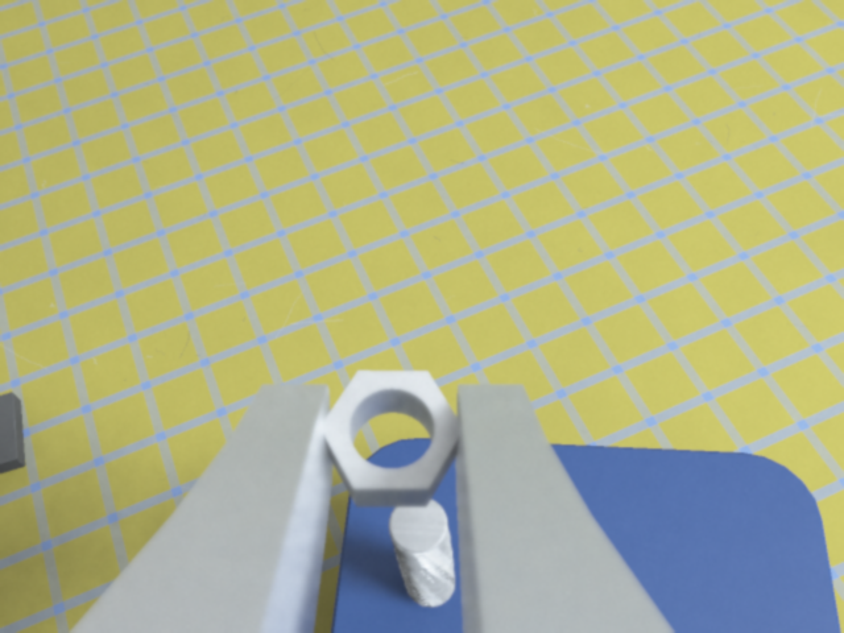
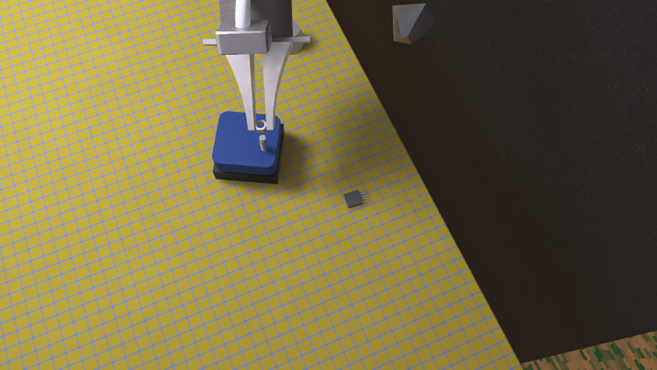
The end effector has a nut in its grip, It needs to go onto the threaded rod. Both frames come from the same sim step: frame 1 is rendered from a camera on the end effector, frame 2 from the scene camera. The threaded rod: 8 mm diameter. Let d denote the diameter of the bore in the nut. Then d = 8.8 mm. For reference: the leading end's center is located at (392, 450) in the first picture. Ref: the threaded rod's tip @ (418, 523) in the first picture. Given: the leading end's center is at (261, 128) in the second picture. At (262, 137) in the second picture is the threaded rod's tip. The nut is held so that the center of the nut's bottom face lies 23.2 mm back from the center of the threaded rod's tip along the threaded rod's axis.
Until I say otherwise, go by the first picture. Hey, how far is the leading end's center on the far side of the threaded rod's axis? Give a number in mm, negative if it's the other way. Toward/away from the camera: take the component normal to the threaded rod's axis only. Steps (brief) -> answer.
The first picture: leading end at (392, 450), threaded rod at (418, 523)
The second picture: leading end at (261, 128), threaded rod at (262, 137)
Let g be the gap along the axis, d the offset away from the first picture's camera, and s the offset to the right in the first picture
s ≈ -1.0 mm
In the first picture it looks 8.3 mm out along the axis: 0.33 g + 0.94 d + 0.01 s = 8.3
In the second picture it looks 10.5 mm out along the axis: 0.48 g - 0.88 d - 0.01 s = 10.5
Solving: g = 23.2 mm, d = 0.7 mm
Answer: 0.7
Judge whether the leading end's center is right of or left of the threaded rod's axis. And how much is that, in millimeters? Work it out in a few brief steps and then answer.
Leading end at (392, 450), threaded rod at (418, 523)
Gap along the axis ≈ 23.2 mm
Pushed straight on, it lands at (409, 521)
Its miss has a component of 7.4 px left
Scale that way ≈ 7.6 px/mm
Offset = 7.4 / 7.6 = 1.0 mm
Answer: Left, 1.0 mm
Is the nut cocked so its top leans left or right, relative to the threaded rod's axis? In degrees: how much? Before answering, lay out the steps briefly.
Leading end at (392, 450)
10 mm back along its center line: (391, 416)
If it were straight, that would be at (382, 409)
The difference has a component of 7.1 px right
At about 10.04 px/mm, that's 7.1 / 10.04 = 0.7 mm
Its top leans asin(0.7 / 10) = 4° that way, so its leading end points left
Answer: Right, 4 degrees
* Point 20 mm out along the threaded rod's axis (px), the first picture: (405, 464)
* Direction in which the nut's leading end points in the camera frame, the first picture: [-0.02, 0.47, 0.88]
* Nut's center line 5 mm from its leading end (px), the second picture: (260, 125)
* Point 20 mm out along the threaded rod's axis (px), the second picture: (260, 129)
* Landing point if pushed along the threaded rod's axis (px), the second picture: (263, 137)
